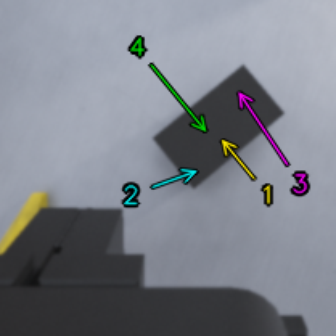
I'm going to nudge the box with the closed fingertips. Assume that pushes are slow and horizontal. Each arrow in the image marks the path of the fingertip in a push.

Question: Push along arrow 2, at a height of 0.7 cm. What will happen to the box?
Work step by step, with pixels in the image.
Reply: The push goes from [152, 187] to [195, 171].
In the image, it goes mostly right.
The center of mass is at [216, 129].
The push's line passes below the center of mass.
Pushing right, below the center of mass, turns it counterclockwise.
Answer: It slides, and turns counterclockwise by about 30° (seen from above).
